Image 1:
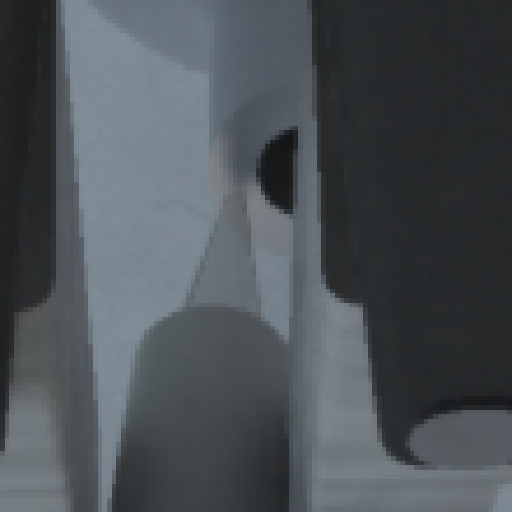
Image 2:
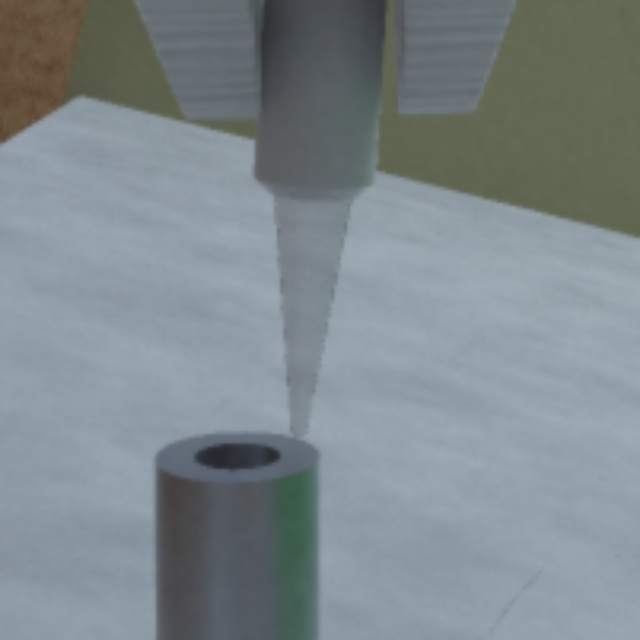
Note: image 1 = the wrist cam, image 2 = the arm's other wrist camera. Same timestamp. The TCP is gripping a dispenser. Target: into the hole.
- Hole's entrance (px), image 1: (310, 172)
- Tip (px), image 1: (235, 199)
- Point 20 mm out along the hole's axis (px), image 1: (320, 376)
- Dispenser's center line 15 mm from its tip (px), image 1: (217, 350)
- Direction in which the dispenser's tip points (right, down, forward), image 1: [0.03, -0.58, 0.81]
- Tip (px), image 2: (298, 434)
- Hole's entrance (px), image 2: (237, 456)
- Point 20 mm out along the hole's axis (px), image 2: (236, 154)
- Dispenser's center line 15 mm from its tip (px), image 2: (312, 211)
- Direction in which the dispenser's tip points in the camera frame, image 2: [-0.06, 1.00, 0.06]
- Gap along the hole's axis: 1.1 mm
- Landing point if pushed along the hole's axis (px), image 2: (298, 450)
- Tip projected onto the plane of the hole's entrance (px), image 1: (235, 189)
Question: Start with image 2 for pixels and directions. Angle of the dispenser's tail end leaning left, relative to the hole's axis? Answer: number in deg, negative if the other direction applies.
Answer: -3.5
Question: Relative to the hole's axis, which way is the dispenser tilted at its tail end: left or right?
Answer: Right
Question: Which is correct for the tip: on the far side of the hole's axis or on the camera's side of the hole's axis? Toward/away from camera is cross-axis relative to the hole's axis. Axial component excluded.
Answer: Far side
